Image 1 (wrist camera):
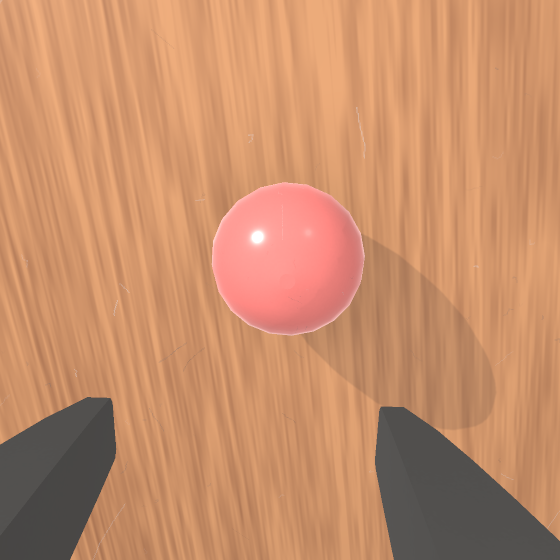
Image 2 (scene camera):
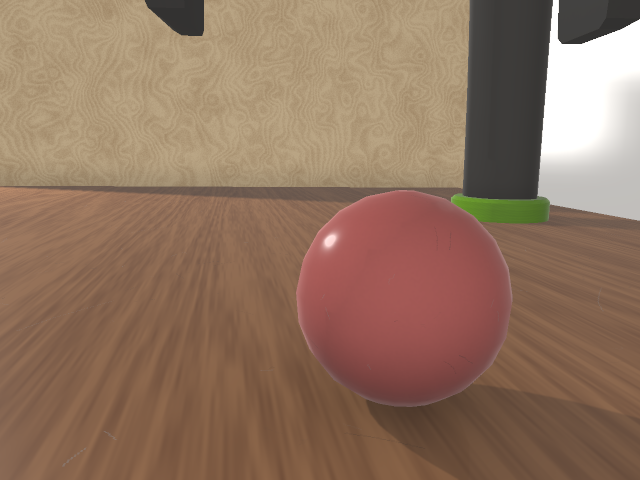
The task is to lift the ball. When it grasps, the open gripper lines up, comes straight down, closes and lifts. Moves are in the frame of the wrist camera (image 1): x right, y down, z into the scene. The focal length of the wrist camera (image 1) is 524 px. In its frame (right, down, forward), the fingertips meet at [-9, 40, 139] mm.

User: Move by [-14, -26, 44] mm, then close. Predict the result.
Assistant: A finger hits the ball on the way in.
